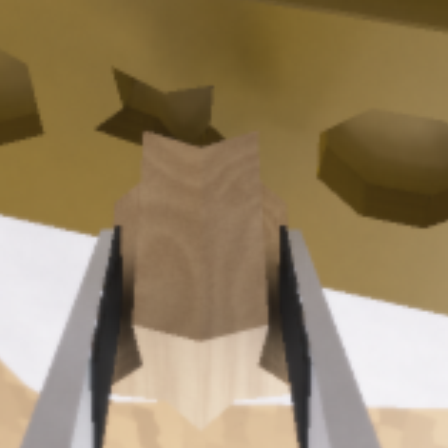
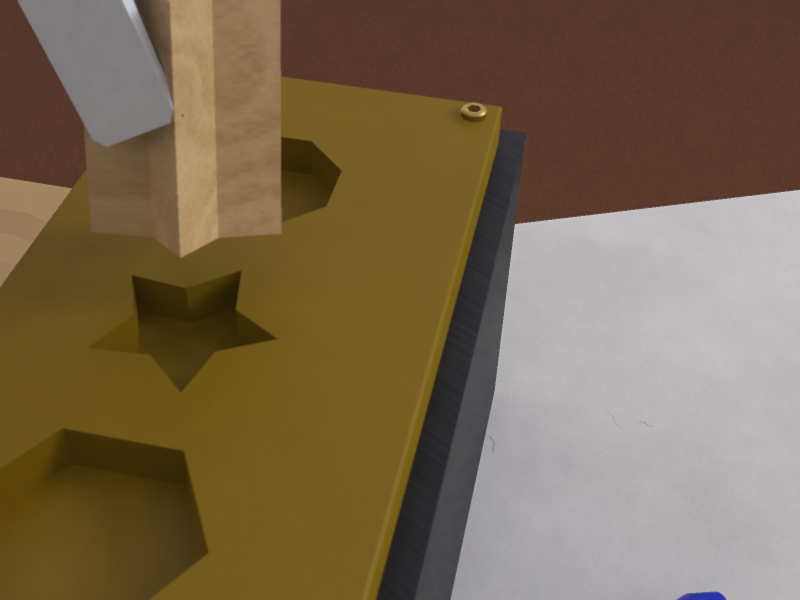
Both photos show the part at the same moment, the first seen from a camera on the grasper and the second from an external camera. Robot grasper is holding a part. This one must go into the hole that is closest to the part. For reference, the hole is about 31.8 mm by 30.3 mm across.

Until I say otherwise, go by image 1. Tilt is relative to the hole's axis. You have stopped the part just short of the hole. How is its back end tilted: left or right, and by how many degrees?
Right, 15.3°

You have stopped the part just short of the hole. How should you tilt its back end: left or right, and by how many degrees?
Left, 15.3°

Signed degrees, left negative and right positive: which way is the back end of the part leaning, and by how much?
+15.3°

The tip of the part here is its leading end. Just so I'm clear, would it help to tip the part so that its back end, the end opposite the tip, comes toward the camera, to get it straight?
No

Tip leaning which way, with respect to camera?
Away from the camera.

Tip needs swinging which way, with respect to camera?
Toward the camera.

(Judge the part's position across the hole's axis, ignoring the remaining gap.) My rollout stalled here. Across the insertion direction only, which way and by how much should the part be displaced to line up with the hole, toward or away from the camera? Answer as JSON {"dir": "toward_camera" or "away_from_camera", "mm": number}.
{"dir": "away_from_camera", "mm": 5.0}

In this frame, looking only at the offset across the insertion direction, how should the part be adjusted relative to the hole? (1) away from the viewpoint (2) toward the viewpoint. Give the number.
1

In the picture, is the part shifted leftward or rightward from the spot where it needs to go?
It's shifted rightward.

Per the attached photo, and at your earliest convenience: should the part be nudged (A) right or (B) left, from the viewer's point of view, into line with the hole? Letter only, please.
B

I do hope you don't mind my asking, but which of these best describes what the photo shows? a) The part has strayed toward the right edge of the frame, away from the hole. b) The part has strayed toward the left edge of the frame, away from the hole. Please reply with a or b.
a

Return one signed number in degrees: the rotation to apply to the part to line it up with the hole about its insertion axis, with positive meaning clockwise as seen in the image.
-2.3
